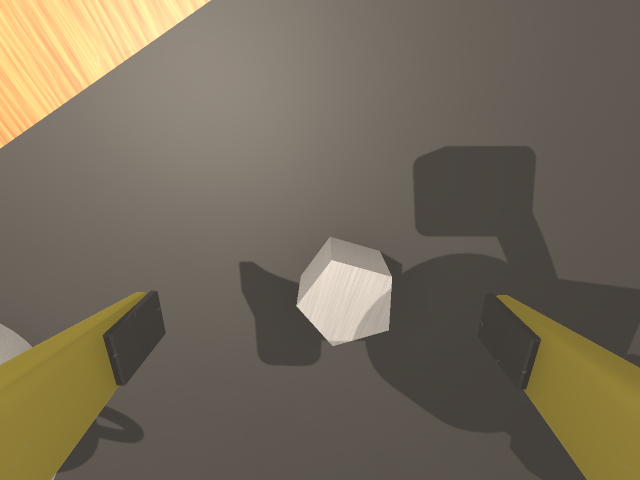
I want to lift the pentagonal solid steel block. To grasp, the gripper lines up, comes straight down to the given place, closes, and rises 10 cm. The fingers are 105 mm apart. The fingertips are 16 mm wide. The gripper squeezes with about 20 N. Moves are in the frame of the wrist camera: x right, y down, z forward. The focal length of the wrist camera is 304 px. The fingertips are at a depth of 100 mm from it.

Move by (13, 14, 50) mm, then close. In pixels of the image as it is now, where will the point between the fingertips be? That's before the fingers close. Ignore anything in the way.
(348, 317)

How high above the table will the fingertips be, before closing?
13 mm

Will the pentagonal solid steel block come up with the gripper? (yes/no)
yes

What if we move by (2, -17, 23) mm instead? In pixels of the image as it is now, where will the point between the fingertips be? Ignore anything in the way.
(326, 258)

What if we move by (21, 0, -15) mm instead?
(398, 326)

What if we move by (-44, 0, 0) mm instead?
(188, 313)

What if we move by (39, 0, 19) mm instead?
(420, 301)
